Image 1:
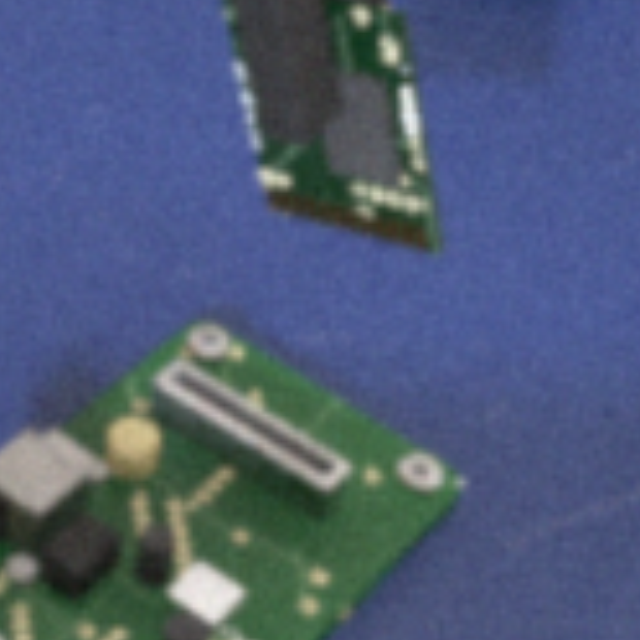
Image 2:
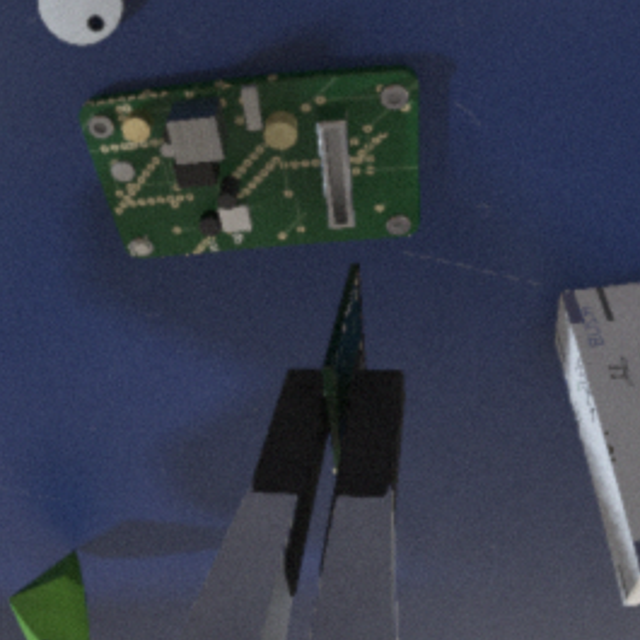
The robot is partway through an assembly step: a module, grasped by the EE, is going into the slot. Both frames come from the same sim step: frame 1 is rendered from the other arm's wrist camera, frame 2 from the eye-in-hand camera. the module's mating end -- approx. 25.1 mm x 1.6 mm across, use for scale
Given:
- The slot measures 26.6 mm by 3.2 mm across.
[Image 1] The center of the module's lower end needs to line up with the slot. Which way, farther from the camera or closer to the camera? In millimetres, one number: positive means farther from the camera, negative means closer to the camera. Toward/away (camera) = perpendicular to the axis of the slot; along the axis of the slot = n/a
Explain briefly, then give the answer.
Image 1: leading end at [354, 230], slot at [251, 421]
Image 2: leading end at [359, 321], slot at [336, 178]
Let g be the gap along the axis, d the offset away from image 1's camera, and s the offset to the right in image 1
s ≈ 7.8 mm
In image 1 it looks 25.5 mm out along the axis: 0.71 g + 0.71 d - 0.01 s = 25.5
In image 2 it looks 27.1 mm out along the axis: 0.6 g - 0.42 d + 0.68 s = 27.1
Solving: g = 36.2 mm, d = -0.2 mm
Answer: 0.2
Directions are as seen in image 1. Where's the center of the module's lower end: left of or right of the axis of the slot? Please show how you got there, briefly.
Leading end at [354, 230], slot at [251, 421]
Gap along the axis ≈ 36.3 mm
Pushed straight in, it lands at [308, 434]
Its miss has a component of 58.5 px right
Scale that way ≈ 7.48 px/mm
Offset = 58.5 / 7.48 = 7.8 mm
Answer: Right
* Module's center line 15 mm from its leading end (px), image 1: [335, 129]
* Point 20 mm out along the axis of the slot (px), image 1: [272, 313]
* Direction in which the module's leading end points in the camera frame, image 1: [0.25, 0.77, 0.58]
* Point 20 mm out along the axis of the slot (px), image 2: [337, 238]
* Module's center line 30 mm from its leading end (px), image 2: [338, 421]
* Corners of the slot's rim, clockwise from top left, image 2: [324, 129], [339, 127], [348, 223], [334, 224]
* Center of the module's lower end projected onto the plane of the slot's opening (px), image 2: [354, 202]
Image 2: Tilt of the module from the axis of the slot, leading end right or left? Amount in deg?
Right, 8°
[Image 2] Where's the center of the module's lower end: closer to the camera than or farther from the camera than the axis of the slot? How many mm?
Farther, 6.8 mm
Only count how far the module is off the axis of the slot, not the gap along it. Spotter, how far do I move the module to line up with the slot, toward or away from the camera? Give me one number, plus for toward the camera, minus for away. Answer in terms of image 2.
+6.8 mm
